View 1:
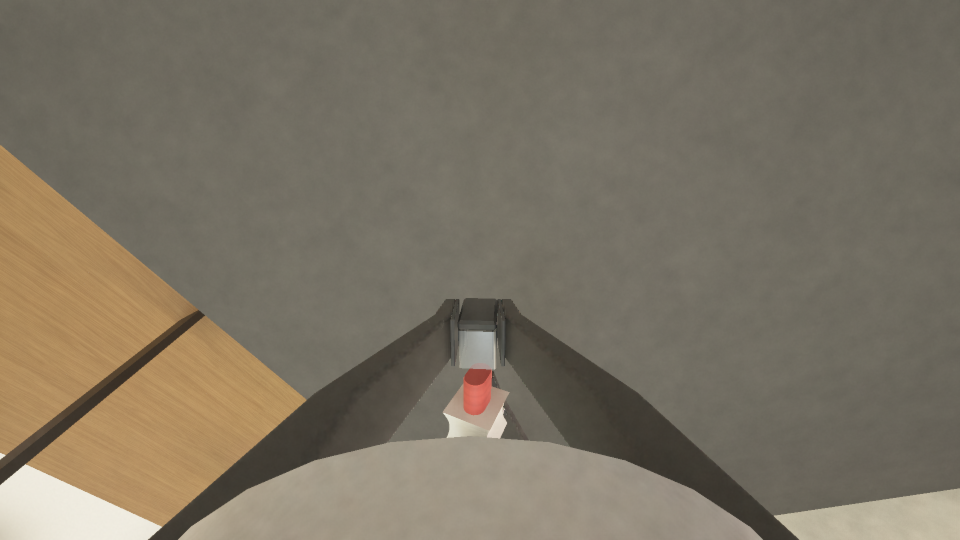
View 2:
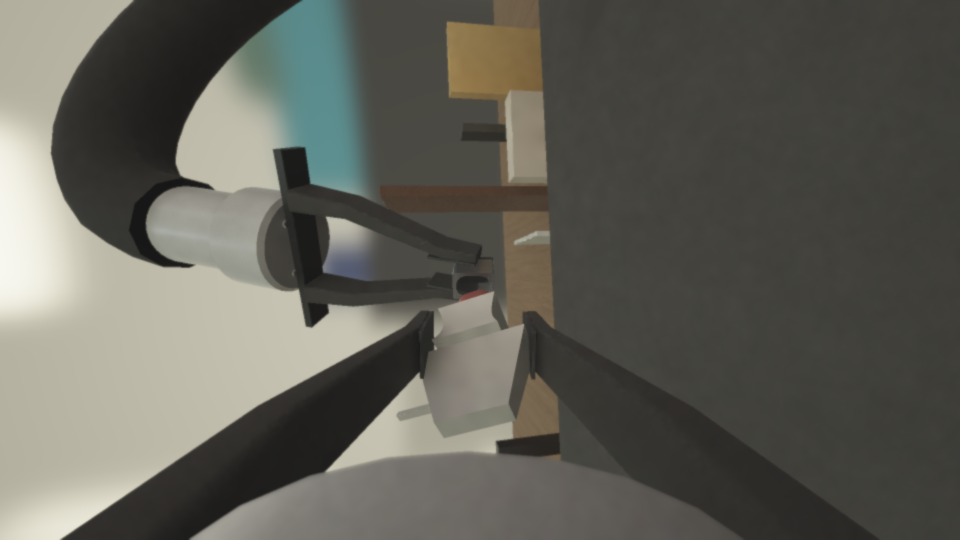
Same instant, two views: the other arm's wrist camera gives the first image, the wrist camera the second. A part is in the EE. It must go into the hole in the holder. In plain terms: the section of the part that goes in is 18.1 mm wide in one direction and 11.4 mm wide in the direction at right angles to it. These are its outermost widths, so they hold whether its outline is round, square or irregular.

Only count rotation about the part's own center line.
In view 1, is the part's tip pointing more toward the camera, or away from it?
Toward
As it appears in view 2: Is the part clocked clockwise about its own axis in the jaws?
No
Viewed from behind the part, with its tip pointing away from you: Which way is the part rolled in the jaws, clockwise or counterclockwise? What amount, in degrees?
Counterclockwise, 20.1°
